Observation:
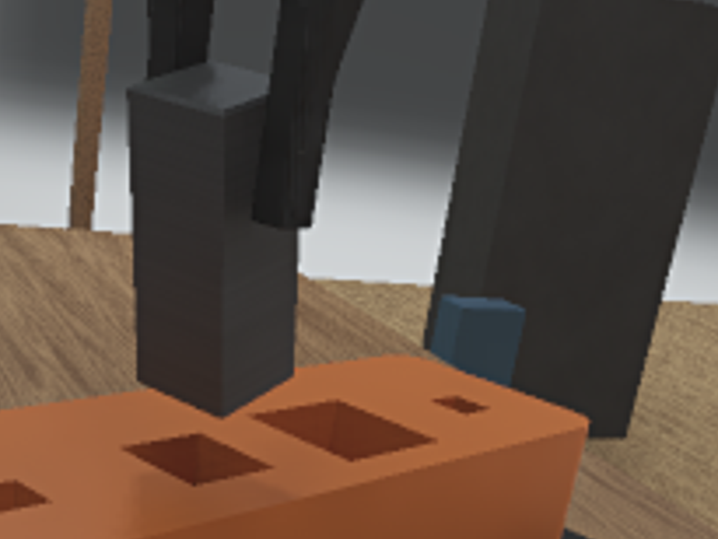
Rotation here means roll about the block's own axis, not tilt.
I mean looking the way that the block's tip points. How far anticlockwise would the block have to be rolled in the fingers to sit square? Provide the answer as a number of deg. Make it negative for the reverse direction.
-6
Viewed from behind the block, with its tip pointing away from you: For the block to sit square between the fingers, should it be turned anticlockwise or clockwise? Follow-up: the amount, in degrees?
clockwise, 6°
